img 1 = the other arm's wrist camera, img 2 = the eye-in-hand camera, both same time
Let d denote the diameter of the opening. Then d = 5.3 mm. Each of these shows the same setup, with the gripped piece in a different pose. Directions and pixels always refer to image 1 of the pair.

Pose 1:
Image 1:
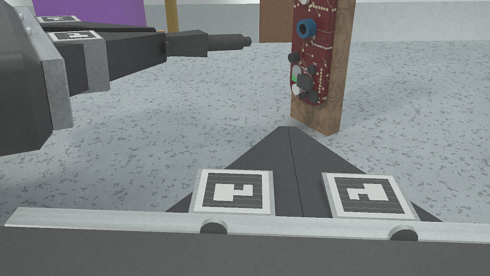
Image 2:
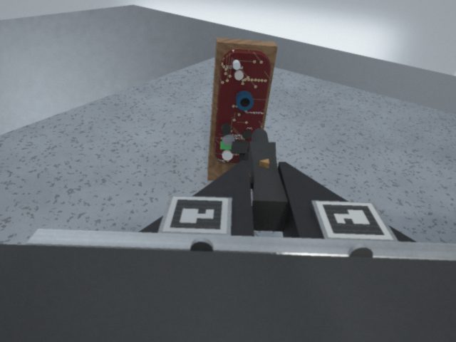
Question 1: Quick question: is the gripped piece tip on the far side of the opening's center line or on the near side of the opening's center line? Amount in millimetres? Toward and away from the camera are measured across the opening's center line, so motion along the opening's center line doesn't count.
near side, 2.4 mm

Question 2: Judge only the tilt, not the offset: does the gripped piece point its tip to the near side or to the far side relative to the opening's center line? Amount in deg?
near side, 4°
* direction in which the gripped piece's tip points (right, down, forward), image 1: [0.87, -0.15, 0.48]

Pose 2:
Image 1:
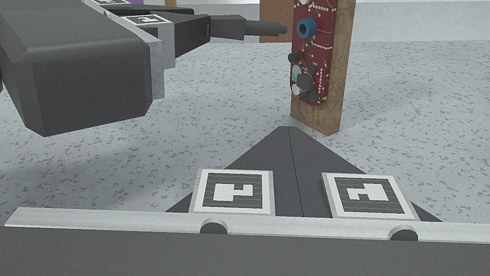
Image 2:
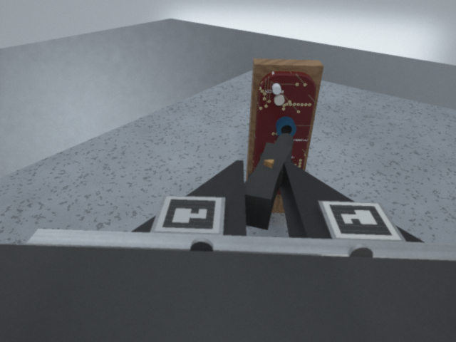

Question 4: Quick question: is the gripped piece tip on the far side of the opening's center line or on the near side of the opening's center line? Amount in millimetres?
far side, 0.9 mm

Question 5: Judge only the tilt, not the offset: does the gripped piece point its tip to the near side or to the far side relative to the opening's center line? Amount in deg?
near side, 13°
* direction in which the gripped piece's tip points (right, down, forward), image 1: [0.94, -0.05, 0.35]

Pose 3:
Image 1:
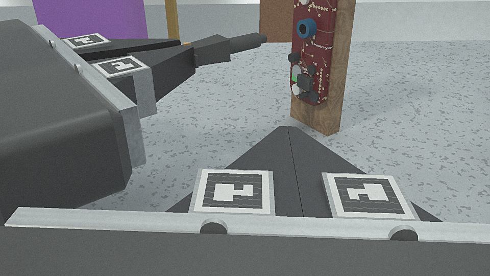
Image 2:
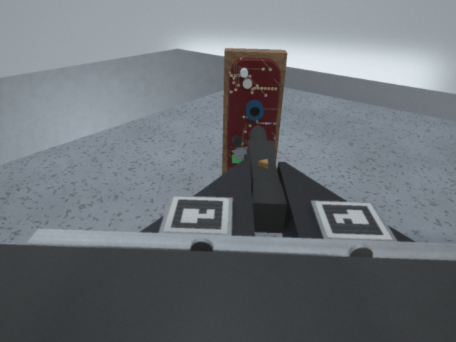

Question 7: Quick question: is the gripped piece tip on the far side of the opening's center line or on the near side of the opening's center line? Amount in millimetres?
0.0 mm

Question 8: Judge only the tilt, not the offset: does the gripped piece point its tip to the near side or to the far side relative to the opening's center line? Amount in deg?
0°
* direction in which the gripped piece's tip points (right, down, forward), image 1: [0.80, -0.31, 0.51]

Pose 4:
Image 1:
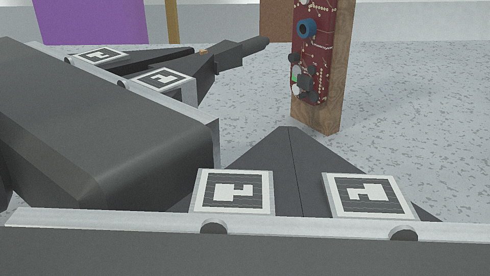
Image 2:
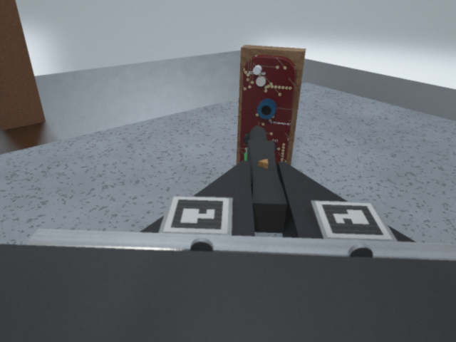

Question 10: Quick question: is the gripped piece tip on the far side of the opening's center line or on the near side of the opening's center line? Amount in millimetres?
far side, 1.0 mm

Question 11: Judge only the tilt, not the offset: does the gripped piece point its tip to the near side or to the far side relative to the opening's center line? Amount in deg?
far side, 12°
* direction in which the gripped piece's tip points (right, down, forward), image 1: [0.65, -0.39, 0.65]

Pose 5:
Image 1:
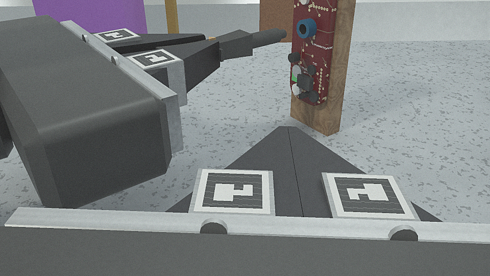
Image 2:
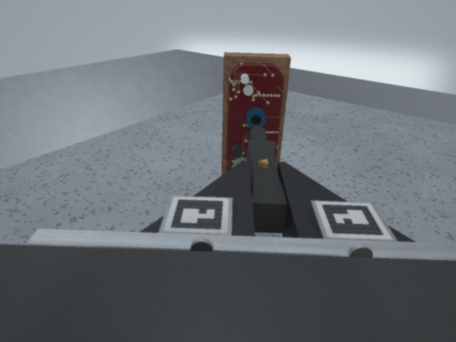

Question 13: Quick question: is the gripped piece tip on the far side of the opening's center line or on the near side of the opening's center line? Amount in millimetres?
far side, 0.1 mm

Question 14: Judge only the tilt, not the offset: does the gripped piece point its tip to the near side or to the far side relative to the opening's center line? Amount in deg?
0°
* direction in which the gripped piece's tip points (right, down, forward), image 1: [0.80, -0.31, 0.51]

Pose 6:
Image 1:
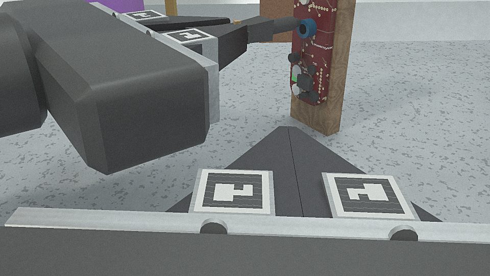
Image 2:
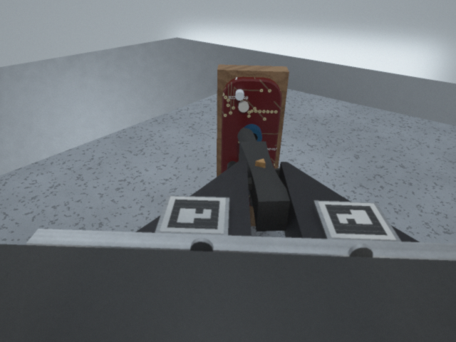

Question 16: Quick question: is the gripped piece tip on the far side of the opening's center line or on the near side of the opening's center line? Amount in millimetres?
far side, 2.5 mm

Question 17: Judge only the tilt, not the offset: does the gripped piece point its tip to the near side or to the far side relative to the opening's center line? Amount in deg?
far side, 7°
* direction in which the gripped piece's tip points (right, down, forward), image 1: [0.73, -0.30, 0.61]
